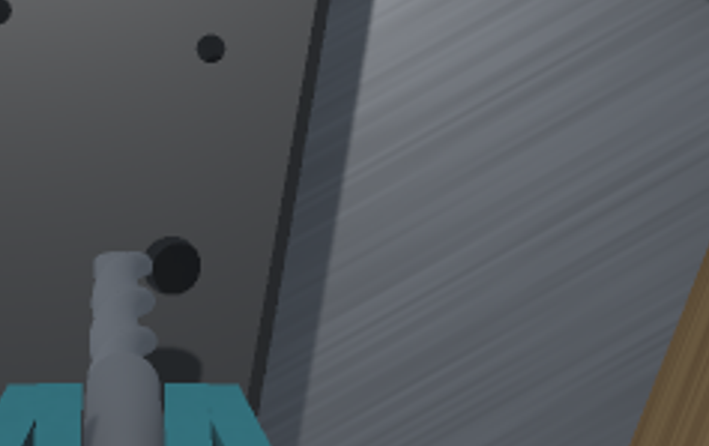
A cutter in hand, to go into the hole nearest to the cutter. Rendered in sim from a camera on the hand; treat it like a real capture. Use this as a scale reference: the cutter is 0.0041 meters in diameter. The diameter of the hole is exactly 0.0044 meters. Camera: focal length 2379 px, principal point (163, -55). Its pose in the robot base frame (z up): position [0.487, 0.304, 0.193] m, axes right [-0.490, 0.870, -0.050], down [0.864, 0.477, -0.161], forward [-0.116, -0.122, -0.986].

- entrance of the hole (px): (171, 265)
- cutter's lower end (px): (123, 265)
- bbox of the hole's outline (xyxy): [142, 236, 200, 295]
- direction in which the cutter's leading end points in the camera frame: [-0.02, -0.08, 1.00]
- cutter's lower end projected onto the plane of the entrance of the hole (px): (137, 270)

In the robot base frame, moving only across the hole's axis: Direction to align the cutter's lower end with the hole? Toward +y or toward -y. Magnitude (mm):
+y, 2.0 mm

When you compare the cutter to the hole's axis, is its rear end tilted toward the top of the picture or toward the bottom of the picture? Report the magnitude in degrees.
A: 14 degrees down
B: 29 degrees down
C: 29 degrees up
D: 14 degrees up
A

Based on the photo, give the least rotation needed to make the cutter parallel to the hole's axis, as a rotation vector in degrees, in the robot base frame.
[10, -10, 0]

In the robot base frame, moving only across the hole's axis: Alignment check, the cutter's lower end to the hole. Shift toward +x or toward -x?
-x

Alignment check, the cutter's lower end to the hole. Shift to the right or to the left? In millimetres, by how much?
right, 2.6 mm

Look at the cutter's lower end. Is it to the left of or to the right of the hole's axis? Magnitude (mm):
left, 2.6 mm

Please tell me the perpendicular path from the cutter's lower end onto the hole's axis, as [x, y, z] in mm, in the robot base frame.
[-1.6, 2.0, 0.0]

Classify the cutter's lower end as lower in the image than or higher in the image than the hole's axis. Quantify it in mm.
lower, 0.4 mm

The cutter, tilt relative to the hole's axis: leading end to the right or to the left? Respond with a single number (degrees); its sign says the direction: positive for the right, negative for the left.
-4

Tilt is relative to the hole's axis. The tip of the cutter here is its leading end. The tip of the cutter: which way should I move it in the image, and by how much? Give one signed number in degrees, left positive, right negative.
-4°
